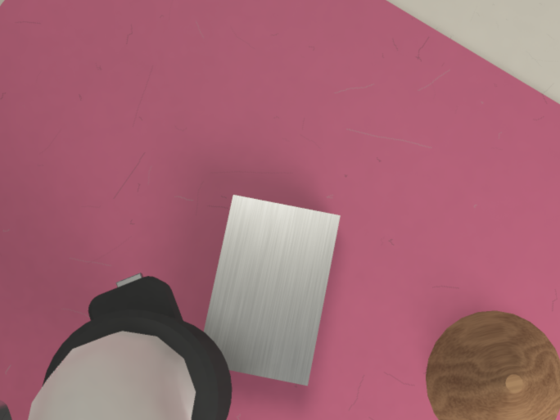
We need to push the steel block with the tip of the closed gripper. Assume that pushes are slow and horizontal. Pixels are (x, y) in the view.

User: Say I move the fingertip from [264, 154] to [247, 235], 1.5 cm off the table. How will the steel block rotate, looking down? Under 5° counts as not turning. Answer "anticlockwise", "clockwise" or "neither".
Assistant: anticlockwise

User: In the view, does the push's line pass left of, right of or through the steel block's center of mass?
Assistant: Left of it

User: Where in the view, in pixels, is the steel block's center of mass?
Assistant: [270, 290]
